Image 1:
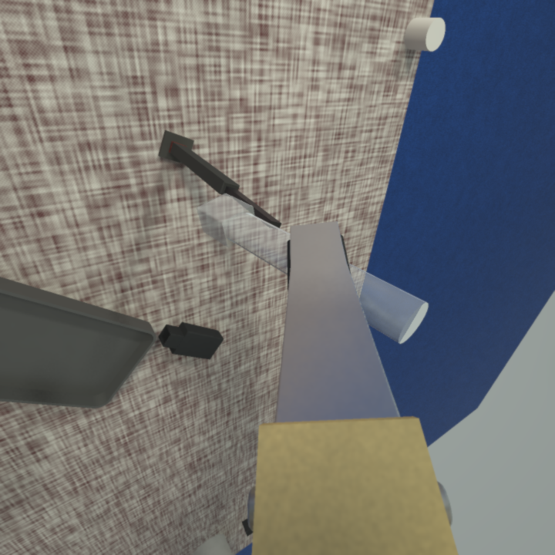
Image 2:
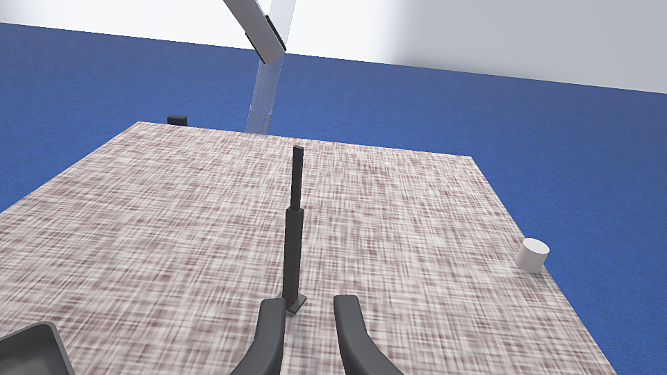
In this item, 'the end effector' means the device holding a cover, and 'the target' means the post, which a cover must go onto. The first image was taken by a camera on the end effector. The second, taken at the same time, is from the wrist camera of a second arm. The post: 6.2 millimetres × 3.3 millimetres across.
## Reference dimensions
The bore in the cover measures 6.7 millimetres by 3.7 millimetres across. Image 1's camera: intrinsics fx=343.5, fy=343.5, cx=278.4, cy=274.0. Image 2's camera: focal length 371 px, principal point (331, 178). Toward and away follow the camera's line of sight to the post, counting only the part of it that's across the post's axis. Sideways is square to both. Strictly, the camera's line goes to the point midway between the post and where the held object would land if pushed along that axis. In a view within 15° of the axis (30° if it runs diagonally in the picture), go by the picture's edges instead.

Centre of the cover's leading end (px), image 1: (214, 212)
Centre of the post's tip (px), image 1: (275, 225)
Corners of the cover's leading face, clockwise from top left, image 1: (195, 207), (226, 192), (231, 217), (203, 232)
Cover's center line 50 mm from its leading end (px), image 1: (306, 263)
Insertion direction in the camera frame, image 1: [-0.54, -0.51, 0.67]
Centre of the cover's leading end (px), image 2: (256, 132)
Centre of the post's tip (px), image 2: (298, 146)
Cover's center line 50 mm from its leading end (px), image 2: (271, 58)
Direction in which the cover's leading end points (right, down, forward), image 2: [-0.28, 0.86, 0.44]
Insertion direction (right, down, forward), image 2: [-0.09, 0.88, 0.47]
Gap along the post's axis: 1.4 mm
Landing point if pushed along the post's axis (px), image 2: (256, 134)
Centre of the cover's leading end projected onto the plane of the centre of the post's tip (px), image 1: (213, 211)
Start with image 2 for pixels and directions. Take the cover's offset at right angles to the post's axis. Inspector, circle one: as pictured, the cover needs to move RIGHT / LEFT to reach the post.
Right
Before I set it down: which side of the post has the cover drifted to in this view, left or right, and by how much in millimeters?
Left, 27.8 millimeters
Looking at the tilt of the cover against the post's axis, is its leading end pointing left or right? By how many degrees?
Left, 11°
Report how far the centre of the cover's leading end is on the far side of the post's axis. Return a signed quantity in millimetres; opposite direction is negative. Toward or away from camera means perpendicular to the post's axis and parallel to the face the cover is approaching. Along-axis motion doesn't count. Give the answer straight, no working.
17.8
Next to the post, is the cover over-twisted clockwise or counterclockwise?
counterclockwise
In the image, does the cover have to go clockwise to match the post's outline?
Yes.
